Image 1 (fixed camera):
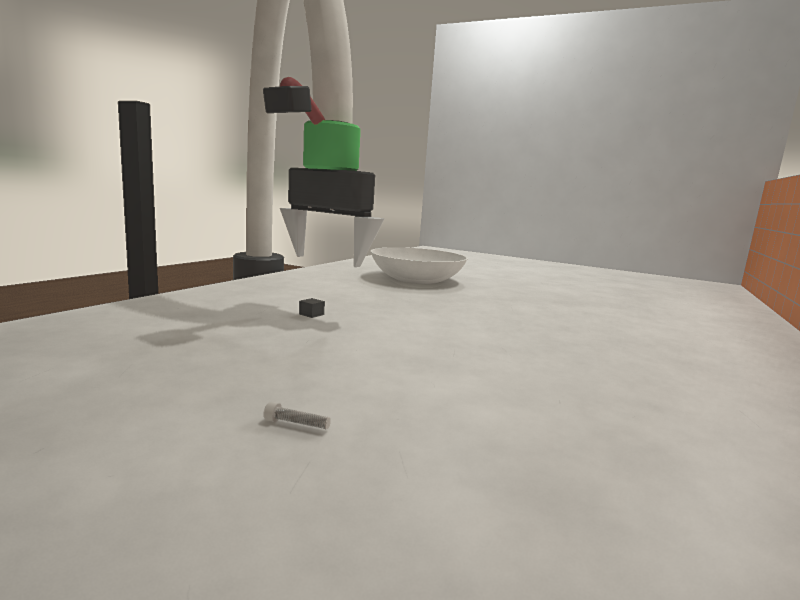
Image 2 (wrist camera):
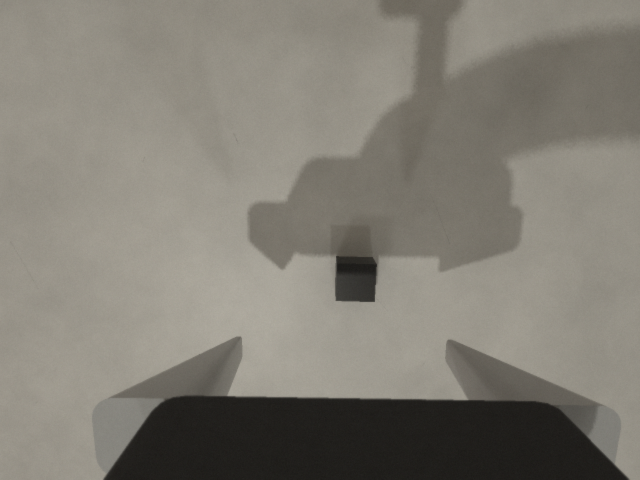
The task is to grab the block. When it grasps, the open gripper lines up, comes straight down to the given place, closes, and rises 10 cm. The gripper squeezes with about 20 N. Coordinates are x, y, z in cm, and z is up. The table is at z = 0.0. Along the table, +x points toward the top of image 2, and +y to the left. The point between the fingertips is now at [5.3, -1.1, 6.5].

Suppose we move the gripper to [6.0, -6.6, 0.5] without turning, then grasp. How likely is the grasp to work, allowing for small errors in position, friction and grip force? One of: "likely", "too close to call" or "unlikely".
unlikely

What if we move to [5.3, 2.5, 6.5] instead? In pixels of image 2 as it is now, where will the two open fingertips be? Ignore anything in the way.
[157, 346] and [360, 350]

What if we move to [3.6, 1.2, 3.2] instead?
[212, 349] and [379, 352]

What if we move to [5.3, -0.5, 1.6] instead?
[249, 306] and [406, 308]

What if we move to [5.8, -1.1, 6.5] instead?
[241, 336] and [446, 340]
